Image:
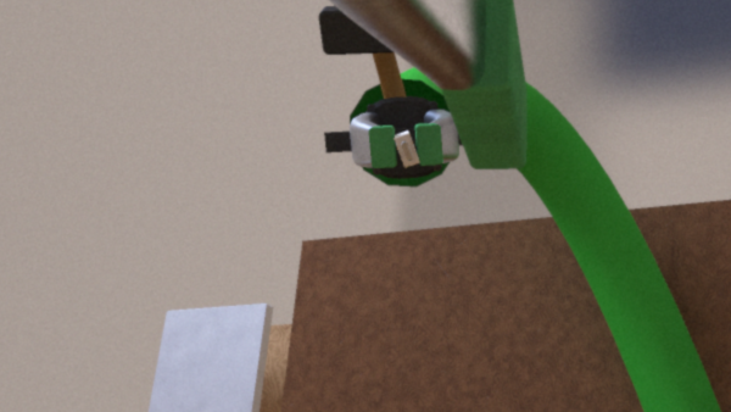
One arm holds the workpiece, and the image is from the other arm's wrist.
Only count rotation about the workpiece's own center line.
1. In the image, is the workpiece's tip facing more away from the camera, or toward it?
Toward
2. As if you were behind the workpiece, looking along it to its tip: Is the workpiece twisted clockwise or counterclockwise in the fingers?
Clockwise
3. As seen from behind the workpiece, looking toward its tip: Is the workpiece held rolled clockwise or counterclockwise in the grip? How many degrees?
Clockwise, 15.6°
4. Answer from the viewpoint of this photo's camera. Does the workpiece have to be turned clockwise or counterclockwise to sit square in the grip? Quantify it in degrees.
Clockwise, 15.6°
